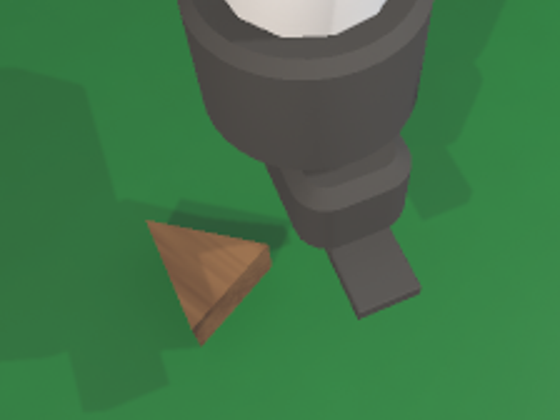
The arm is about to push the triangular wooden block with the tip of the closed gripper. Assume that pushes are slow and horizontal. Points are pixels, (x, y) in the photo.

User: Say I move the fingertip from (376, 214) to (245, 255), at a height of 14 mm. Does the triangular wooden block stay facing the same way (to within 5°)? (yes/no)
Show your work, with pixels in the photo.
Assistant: In the photo, it goes mostly left.
The center of mass is at (205, 273). Projected to the push's height, it's at (203, 268).
The push's line passes through the center of mass.
Pushing left, through the center of mass, slides it with almost no turn.
Answer: yes
